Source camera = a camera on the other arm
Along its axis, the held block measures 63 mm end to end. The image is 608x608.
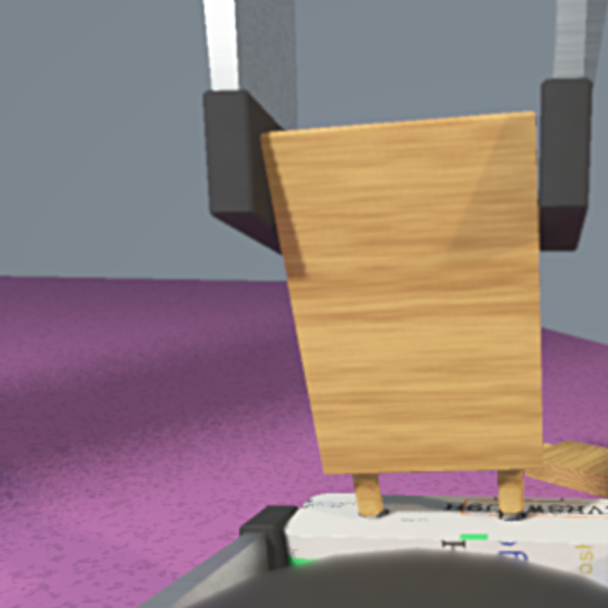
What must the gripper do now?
Swing the held block's back end 3° right and 5° away from the camera, pivoting on its tip. Move the held block 2.5 mm away from the camera. Then push it straight in.
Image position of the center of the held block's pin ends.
[440, 510]
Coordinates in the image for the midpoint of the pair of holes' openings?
[442, 513]
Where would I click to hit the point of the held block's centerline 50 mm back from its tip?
[410, 221]
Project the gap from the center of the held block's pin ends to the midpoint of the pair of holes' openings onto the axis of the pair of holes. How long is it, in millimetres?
1.7 mm
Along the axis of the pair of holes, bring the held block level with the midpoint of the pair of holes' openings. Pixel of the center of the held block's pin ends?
[440, 518]
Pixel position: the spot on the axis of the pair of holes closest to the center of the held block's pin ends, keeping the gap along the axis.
[442, 505]
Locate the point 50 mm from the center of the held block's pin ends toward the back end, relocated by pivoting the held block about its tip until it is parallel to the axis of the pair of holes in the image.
[429, 220]
